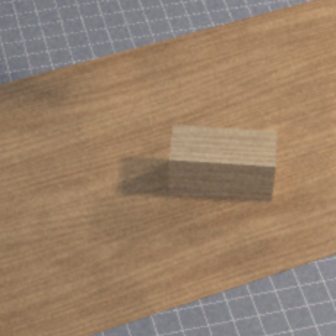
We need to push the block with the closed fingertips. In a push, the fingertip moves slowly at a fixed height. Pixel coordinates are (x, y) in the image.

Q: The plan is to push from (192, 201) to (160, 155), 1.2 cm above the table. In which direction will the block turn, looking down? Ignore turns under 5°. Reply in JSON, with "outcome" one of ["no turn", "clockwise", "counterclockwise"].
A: {"outcome": "clockwise"}
